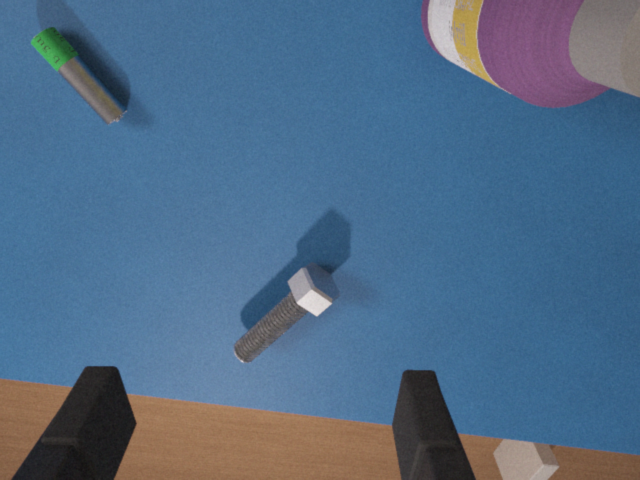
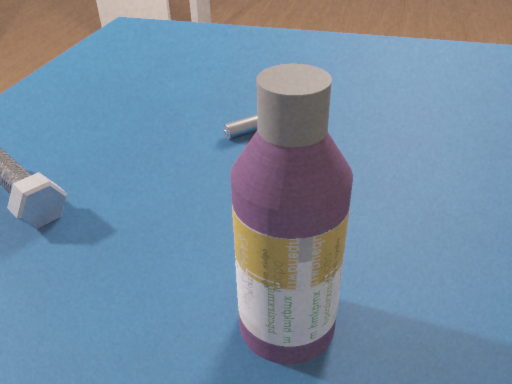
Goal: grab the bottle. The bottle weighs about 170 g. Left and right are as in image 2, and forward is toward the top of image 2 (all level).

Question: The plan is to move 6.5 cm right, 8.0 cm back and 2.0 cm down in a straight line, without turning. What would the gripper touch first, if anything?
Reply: Nothing
